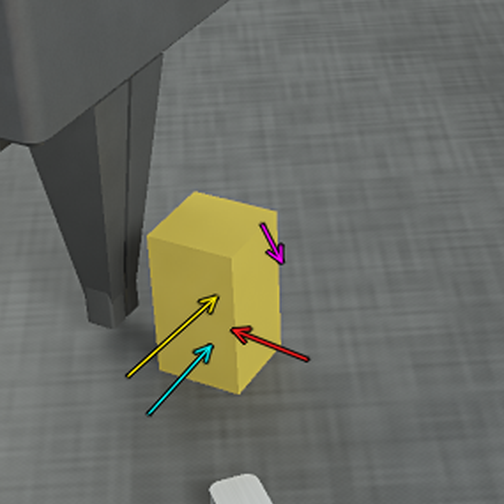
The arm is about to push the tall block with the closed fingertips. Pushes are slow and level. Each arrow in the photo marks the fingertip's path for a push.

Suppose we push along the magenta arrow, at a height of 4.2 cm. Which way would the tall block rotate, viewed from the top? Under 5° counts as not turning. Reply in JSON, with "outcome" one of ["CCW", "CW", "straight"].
{"outcome": "CW"}

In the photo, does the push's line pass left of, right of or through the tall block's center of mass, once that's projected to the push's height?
Right of it

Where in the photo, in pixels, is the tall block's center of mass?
(216, 292)

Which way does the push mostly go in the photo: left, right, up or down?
down
